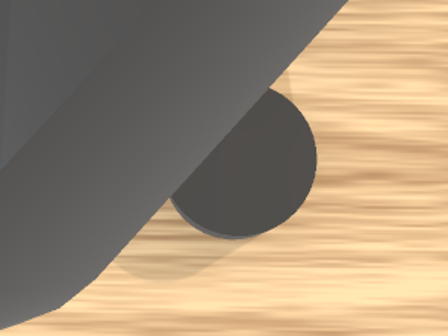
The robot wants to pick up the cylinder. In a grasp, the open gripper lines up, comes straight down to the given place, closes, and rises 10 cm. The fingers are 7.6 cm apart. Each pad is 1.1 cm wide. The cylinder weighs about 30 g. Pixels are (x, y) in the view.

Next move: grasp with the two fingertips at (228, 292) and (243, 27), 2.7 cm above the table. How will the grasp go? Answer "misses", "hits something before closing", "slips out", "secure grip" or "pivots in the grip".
misses
